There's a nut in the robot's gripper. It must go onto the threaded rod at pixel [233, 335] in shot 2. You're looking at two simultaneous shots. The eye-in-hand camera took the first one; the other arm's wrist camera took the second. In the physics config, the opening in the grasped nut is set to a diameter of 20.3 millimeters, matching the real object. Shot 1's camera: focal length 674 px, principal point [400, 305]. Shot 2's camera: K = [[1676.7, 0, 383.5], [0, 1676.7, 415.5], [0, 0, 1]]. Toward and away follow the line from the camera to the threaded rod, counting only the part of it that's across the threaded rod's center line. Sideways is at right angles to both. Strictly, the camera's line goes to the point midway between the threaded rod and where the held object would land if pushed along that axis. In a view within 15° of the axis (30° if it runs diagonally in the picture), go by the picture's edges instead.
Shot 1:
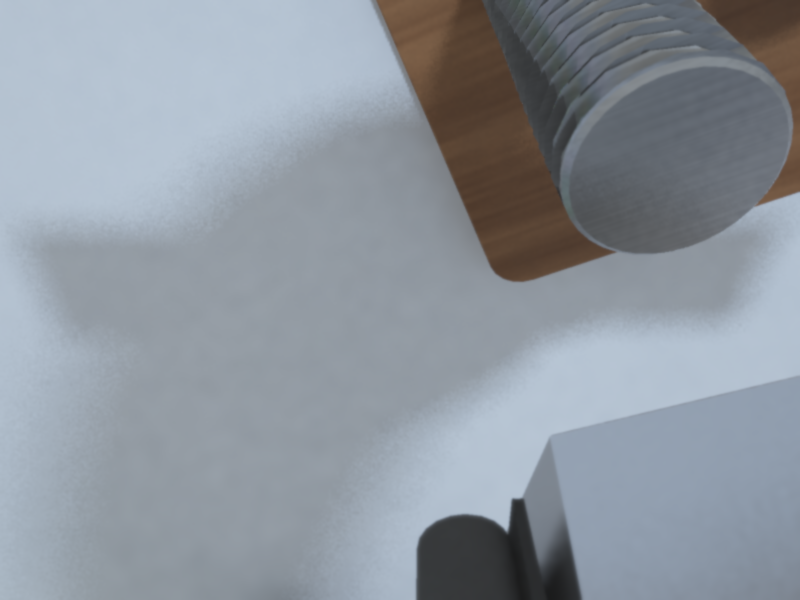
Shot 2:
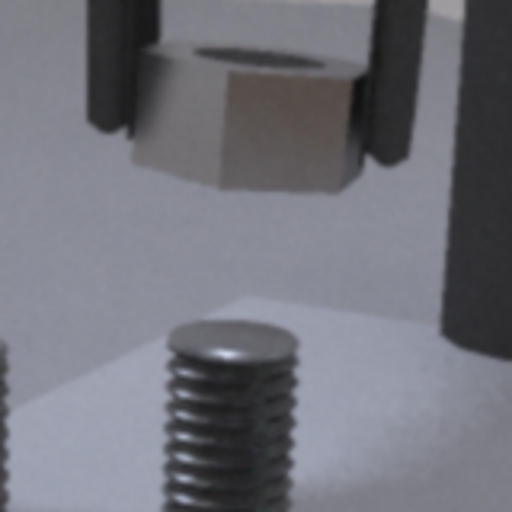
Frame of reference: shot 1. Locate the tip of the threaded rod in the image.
[676, 170]

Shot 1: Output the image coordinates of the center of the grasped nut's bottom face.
[707, 516]

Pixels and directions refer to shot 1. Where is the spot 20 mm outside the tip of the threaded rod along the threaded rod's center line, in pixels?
[785, 340]

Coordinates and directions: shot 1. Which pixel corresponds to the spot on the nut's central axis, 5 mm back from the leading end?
[729, 574]

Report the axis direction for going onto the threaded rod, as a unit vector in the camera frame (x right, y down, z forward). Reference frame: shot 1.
[-0.05, -0.68, 0.73]

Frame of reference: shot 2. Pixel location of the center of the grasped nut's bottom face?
[250, 170]

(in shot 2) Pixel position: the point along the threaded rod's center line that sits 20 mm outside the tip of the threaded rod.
[239, 199]

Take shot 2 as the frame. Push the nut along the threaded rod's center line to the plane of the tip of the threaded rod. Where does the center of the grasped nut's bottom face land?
[244, 302]

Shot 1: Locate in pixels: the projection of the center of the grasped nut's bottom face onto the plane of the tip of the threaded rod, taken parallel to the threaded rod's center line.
[632, 334]

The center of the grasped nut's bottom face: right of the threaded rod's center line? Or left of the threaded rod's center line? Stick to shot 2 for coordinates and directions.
right

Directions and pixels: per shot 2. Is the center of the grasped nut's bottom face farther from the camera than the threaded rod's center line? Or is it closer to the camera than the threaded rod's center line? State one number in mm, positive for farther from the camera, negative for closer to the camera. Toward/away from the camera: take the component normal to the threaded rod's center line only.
19.9

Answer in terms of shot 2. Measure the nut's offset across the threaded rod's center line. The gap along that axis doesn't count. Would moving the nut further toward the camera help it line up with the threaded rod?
Yes

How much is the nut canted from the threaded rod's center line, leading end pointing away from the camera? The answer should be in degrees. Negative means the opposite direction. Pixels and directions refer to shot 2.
1.1

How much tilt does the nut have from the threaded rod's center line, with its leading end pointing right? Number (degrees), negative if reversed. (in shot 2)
-2.5

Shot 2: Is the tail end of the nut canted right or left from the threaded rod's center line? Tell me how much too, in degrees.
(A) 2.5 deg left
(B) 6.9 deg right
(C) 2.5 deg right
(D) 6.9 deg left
C
